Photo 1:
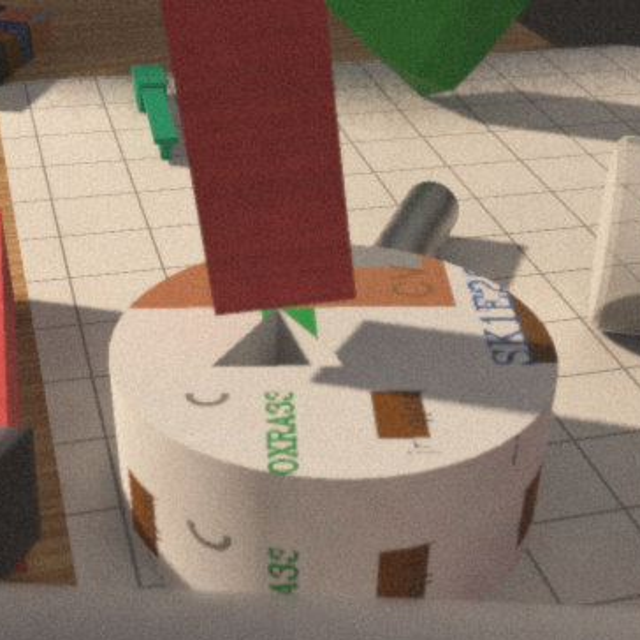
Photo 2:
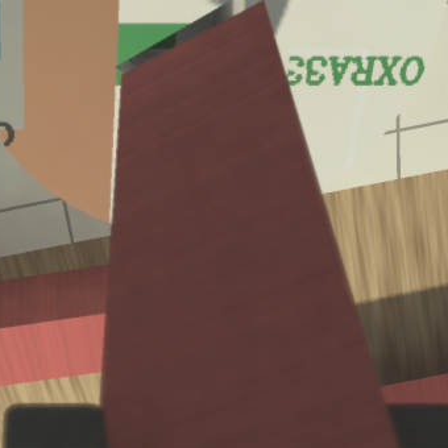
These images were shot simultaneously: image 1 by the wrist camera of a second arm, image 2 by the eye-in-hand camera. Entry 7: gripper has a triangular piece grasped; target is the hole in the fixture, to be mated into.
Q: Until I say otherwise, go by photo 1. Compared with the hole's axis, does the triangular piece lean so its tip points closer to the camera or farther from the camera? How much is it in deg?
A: 5° closer
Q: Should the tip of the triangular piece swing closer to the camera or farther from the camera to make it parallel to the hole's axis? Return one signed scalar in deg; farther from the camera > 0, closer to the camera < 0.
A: +5
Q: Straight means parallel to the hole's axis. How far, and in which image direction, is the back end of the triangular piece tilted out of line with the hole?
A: 7° to the left
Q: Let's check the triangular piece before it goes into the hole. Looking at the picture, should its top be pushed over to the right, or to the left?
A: Right
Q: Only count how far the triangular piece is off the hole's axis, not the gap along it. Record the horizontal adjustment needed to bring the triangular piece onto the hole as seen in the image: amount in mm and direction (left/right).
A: 1 mm left
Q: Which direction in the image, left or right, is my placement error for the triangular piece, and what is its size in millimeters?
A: Right, 1 mm
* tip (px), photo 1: (284, 291)
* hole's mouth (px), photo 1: (279, 345)
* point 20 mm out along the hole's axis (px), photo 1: (279, 255)
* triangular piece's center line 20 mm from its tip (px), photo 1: (270, 192)
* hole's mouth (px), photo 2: (197, 67)
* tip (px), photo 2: (208, 77)
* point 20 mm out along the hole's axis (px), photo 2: (214, 93)
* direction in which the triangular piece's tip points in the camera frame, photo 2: [0.09, -0.62, 0.78]
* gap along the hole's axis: 12 mm
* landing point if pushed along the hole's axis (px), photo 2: (198, 61)
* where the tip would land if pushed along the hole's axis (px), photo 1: (284, 345)
